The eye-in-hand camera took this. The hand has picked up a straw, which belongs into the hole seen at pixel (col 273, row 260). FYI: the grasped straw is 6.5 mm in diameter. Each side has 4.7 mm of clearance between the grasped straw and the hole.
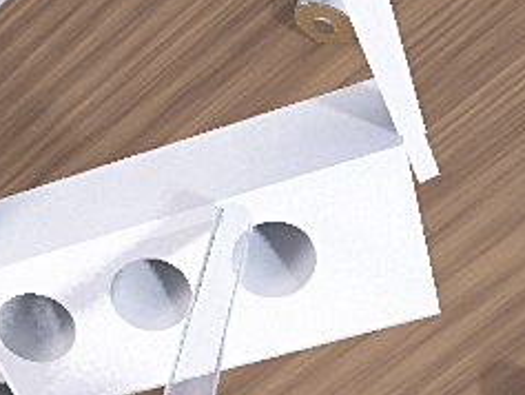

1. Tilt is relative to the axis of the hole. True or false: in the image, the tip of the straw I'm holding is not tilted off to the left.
True
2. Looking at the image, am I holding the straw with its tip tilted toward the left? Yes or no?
No
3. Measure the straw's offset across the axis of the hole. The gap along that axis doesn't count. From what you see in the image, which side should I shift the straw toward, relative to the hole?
The right
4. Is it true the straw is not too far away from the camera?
Yes
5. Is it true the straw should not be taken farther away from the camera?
No
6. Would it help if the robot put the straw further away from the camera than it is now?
Yes
